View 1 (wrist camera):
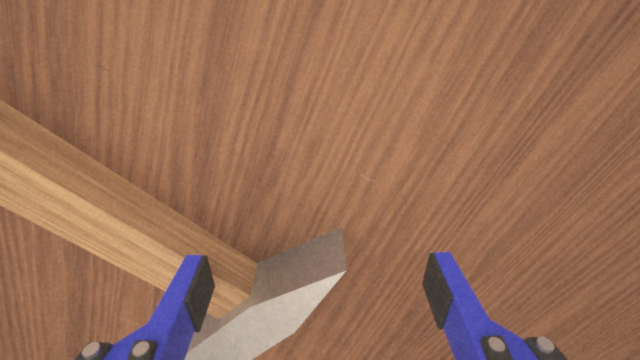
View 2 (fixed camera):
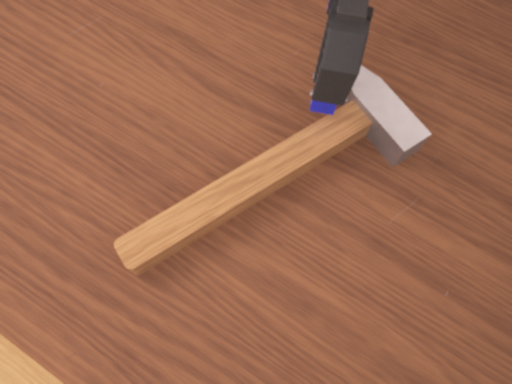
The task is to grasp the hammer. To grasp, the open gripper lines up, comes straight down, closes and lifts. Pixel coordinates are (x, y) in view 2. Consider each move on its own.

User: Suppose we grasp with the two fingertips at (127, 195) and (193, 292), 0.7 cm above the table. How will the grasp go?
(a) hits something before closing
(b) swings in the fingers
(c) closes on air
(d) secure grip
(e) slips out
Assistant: b

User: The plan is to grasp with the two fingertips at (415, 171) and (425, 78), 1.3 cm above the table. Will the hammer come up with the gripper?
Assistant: No
